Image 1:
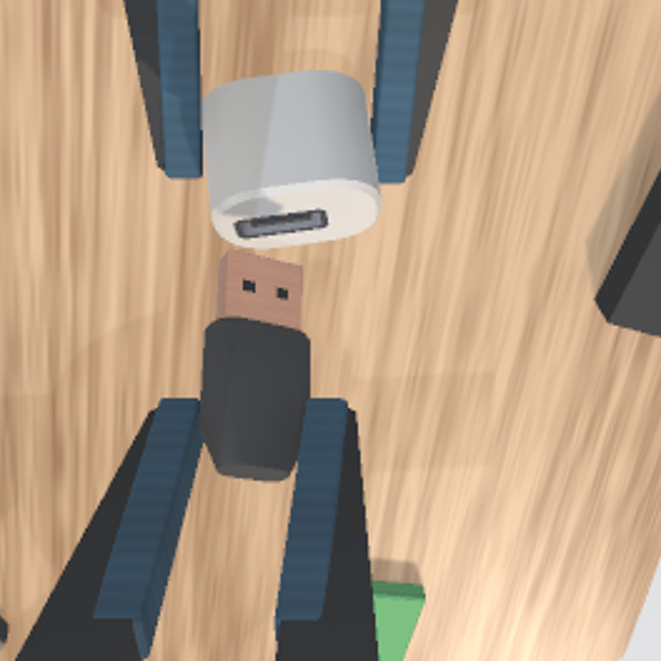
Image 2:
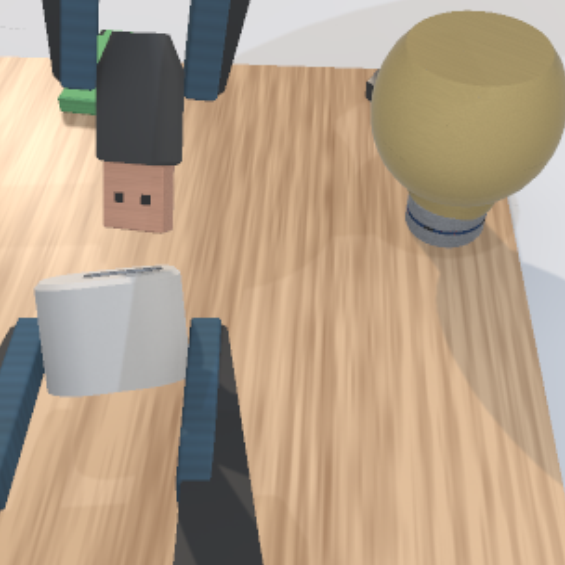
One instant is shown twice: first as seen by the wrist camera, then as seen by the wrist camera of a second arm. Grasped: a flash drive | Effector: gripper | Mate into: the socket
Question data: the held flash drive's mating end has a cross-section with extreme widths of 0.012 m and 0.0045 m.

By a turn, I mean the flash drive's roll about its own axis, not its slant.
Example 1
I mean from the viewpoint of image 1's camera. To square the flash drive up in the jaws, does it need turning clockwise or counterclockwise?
Counterclockwise
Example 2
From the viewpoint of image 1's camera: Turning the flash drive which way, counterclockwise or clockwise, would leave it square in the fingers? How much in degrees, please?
29.5 deg counterclockwise
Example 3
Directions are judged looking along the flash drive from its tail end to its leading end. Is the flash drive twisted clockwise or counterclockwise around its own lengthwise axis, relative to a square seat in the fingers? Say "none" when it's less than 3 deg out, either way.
Clockwise
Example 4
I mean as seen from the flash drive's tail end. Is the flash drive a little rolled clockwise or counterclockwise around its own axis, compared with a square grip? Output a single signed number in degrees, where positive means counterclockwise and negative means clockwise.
-29.5
